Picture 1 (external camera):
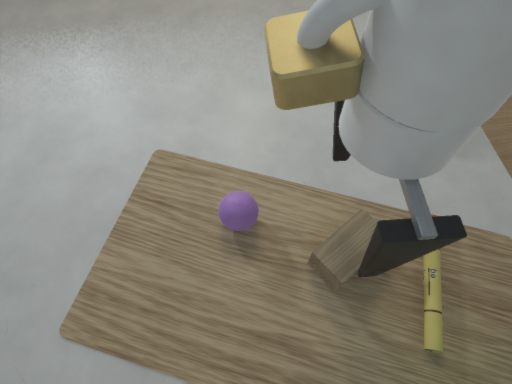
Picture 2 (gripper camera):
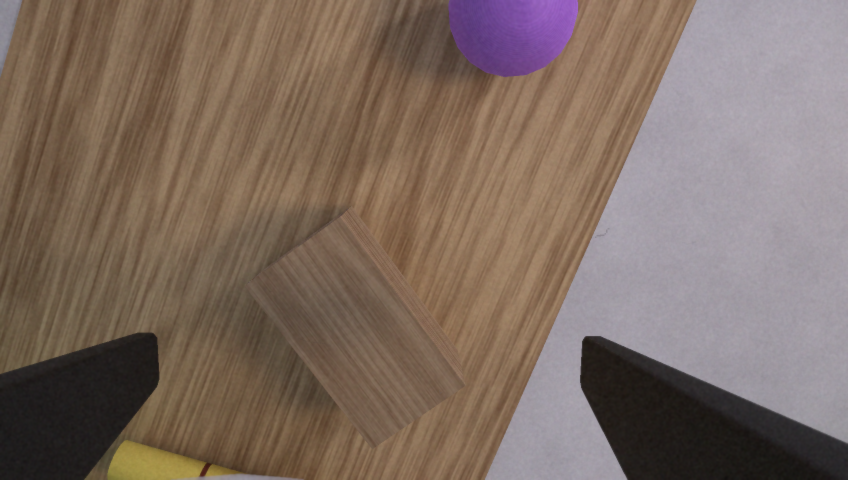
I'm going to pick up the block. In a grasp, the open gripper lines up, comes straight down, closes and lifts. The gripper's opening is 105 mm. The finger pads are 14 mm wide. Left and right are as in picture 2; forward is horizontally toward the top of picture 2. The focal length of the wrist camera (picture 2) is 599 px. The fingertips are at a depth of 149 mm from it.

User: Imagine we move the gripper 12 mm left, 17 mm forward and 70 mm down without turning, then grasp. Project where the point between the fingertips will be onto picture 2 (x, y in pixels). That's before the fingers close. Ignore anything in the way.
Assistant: [350, 246]

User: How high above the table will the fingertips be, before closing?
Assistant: 25 mm

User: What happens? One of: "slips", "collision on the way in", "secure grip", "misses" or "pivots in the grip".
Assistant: slips
